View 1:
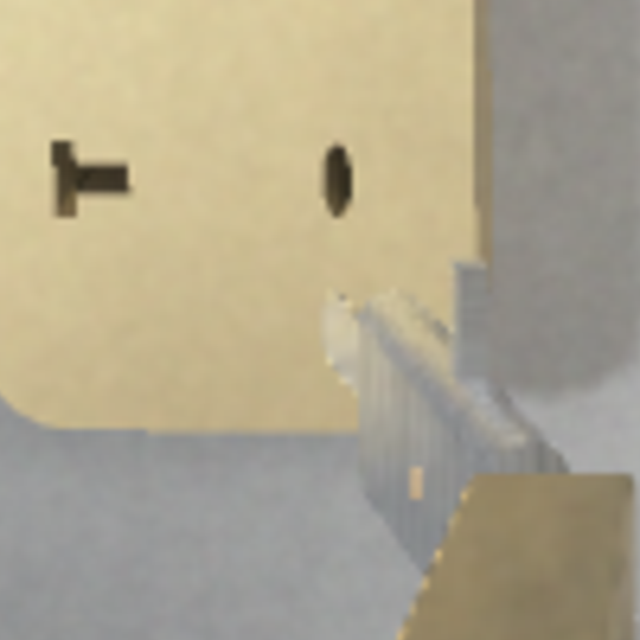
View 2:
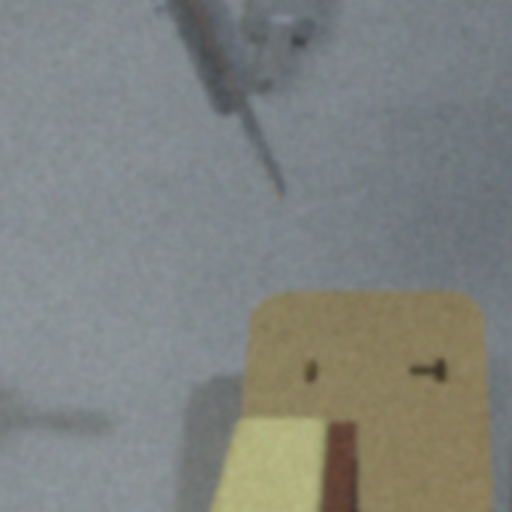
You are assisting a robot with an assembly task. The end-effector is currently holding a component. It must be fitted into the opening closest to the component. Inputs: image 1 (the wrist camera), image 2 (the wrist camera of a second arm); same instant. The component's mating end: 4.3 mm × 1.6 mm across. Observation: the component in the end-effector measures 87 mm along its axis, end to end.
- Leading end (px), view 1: (335, 327)
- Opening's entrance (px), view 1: (337, 180)
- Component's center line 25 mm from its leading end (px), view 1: (435, 451)
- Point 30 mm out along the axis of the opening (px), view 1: (285, 297)
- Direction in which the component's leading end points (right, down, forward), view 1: [-0.27, -0.31, 0.91]
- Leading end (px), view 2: (280, 191)
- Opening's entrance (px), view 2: (310, 371)
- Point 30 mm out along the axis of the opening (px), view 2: (298, 181)
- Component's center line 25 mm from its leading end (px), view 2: (200, 13)
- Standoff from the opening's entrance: 26.7 mm
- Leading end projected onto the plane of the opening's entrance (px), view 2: (293, 358)
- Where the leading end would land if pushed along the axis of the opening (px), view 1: (376, 220)
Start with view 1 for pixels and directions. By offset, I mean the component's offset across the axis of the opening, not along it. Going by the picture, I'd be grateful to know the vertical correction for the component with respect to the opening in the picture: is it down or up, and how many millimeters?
Up, 2.5 mm
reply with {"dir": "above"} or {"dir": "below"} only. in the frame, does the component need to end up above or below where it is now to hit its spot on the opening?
{"dir": "above"}
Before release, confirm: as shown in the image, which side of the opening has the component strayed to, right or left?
Right
